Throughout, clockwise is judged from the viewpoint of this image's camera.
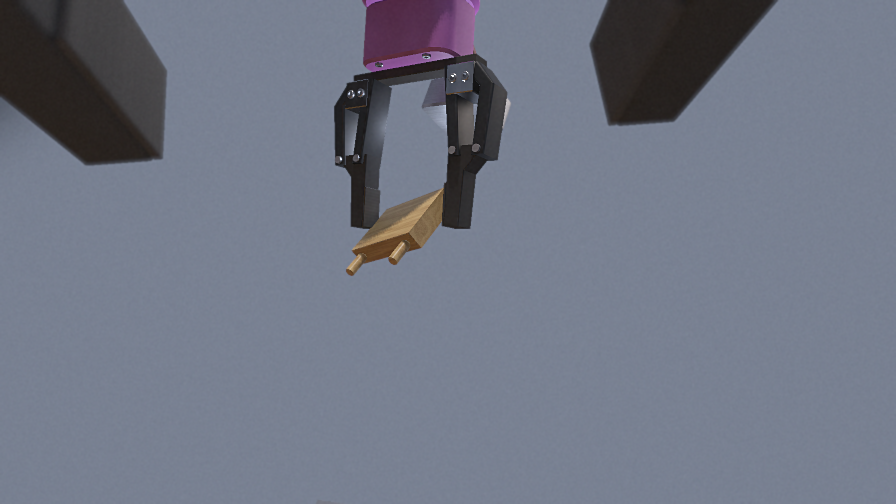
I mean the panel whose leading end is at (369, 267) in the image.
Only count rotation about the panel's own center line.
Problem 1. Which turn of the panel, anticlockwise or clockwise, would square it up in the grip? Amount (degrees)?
clockwise, 19°
